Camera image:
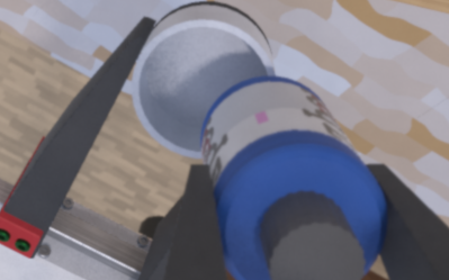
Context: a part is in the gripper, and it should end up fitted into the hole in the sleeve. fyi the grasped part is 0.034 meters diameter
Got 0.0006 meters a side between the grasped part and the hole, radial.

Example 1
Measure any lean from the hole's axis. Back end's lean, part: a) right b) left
a

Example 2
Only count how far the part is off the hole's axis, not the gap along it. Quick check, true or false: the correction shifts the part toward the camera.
True

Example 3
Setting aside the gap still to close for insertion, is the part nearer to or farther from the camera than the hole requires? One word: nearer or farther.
farther

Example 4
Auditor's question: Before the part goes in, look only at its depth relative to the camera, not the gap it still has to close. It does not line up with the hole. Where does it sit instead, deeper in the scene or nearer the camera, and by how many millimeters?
Deeper in the scene, 9 mm

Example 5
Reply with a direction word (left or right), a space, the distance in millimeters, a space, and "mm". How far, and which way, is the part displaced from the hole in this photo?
right 16 mm
